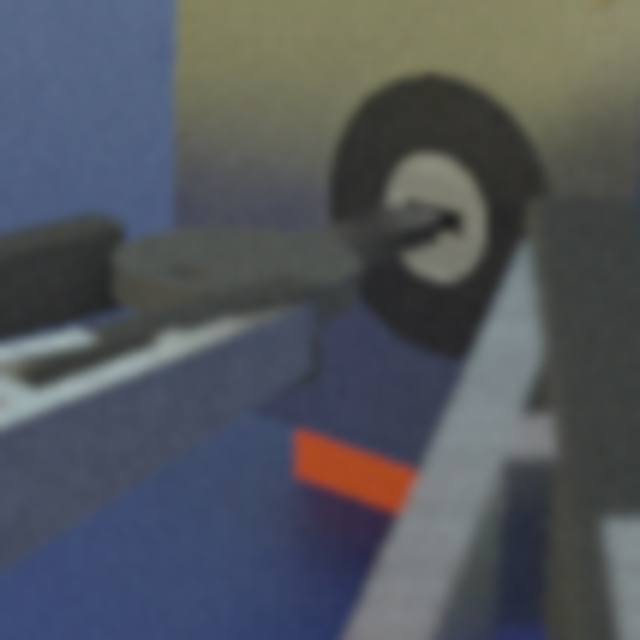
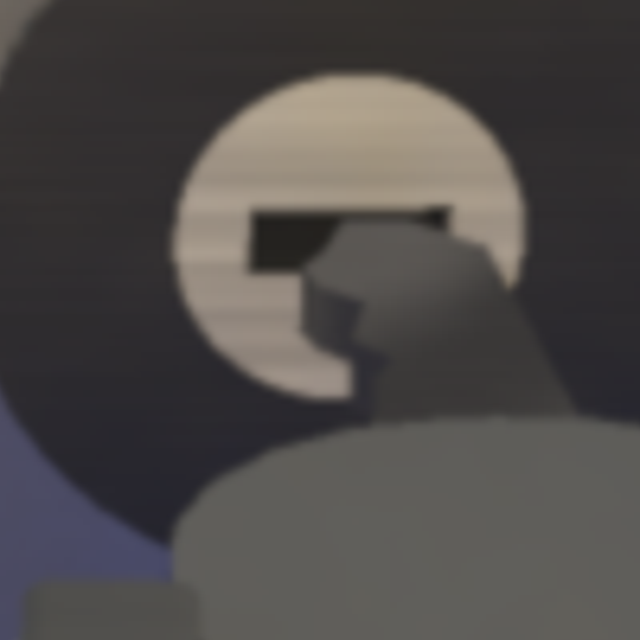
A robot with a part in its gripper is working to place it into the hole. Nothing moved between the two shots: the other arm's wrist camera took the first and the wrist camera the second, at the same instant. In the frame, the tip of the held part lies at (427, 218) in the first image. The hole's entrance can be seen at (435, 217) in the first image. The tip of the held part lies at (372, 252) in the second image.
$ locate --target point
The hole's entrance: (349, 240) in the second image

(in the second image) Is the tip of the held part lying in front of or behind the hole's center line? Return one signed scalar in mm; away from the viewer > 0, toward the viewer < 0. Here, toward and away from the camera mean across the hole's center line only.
-0.2

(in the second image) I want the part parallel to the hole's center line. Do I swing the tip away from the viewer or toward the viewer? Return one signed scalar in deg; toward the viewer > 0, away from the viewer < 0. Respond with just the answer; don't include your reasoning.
0

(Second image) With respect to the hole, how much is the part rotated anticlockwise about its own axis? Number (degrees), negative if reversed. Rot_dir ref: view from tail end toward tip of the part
0

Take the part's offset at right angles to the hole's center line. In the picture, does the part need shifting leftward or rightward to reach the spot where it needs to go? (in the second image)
It needs shifting leftward.

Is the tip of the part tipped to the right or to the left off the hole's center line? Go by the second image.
Left

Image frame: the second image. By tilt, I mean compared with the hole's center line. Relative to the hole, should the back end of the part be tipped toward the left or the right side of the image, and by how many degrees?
Toward the left side, 4 degrees
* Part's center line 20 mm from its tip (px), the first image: (310, 253)
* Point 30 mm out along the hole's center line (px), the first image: (241, 271)
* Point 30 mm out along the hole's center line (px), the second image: (430, 595)
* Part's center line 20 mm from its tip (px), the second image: (468, 467)
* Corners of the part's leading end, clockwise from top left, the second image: (343, 221), (403, 219), (400, 282), (341, 284)
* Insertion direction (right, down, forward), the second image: [-0.03, -0.47, 0.88]
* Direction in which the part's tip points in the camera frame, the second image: [-0.11, -0.45, 0.89]
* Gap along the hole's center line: 2.2 mm
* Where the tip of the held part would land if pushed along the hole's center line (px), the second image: (366, 230)
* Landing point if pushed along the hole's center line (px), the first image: (440, 215)

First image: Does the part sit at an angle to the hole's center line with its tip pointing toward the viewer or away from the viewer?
Away

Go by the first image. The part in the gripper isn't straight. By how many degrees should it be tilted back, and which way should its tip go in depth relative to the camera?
4°, tip toward the camera
